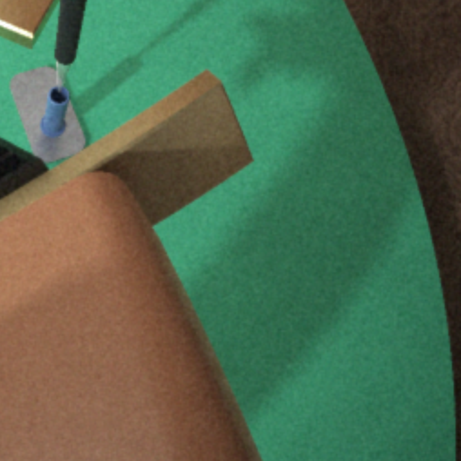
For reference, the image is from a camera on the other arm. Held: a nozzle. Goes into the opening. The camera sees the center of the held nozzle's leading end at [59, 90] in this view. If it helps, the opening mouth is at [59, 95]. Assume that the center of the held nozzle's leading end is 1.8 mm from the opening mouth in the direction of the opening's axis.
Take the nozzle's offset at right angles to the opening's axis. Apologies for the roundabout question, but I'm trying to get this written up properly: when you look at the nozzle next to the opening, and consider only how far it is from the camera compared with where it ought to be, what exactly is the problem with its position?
It's too far from the camera
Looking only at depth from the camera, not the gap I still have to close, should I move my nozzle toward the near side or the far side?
Toward the near side.
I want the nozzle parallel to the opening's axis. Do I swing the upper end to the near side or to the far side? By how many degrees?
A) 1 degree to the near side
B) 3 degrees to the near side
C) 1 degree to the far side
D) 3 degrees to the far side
D
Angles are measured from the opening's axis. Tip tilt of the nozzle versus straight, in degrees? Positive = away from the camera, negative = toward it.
+3°
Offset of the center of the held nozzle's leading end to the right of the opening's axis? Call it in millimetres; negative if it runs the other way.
-0.4
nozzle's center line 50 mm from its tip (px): [66, 46]
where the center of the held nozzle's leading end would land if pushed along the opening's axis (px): [59, 91]
